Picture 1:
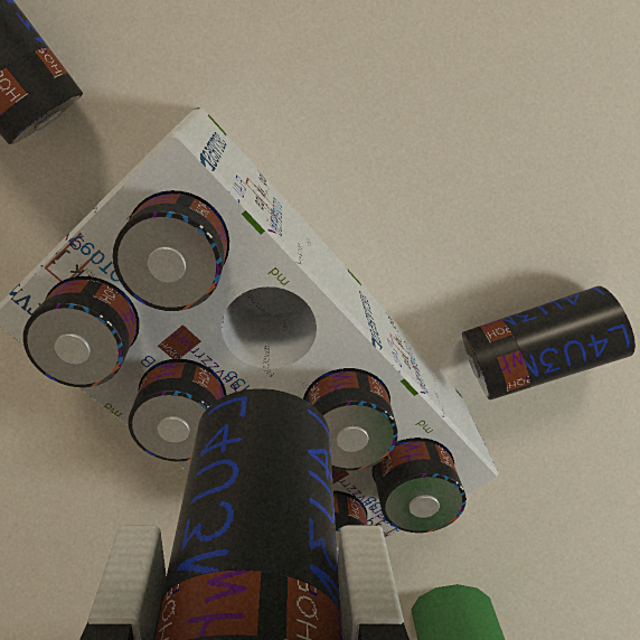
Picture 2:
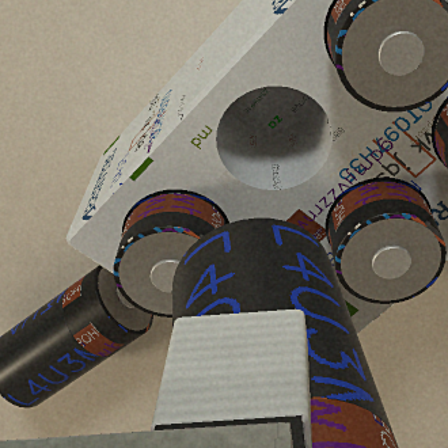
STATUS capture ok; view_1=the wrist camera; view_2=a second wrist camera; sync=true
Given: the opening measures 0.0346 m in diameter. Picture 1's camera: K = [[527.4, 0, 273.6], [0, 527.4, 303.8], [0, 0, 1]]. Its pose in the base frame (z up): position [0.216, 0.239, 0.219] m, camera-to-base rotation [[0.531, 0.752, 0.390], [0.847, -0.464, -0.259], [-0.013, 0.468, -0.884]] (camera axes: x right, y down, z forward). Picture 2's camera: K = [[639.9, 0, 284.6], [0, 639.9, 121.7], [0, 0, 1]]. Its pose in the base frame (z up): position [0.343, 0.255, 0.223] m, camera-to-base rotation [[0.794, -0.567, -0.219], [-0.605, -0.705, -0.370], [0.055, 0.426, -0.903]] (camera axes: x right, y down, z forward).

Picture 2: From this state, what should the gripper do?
Swing the gripped battery's rear end 6° left, pivoting on its tip. Move the gripped battery 7.0 mm right. Then guide it straight in.
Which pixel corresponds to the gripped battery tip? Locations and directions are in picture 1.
(263, 436)
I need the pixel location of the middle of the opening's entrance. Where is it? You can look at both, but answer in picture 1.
(269, 329)
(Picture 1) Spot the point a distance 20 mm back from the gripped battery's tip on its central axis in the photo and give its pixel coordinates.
(258, 506)
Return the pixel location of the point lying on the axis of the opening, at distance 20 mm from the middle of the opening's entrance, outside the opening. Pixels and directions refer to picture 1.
(267, 360)
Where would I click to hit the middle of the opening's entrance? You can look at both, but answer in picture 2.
(274, 140)
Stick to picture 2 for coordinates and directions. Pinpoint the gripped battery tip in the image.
(253, 283)
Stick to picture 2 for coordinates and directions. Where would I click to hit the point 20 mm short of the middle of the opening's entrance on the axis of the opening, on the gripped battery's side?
(277, 173)
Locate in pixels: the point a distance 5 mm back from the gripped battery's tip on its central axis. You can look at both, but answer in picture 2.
(256, 300)
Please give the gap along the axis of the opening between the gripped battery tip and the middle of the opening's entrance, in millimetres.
64.1
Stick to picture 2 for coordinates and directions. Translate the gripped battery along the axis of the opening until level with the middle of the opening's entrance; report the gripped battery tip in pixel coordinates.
(251, 142)
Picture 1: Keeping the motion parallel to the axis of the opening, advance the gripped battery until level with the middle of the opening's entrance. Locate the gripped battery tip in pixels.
(269, 312)
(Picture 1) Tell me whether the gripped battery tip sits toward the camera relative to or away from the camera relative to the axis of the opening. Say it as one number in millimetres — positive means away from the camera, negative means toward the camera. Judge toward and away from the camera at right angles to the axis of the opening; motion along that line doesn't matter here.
-7.0
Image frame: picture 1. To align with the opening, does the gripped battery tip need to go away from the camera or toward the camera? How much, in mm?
7.0 mm away
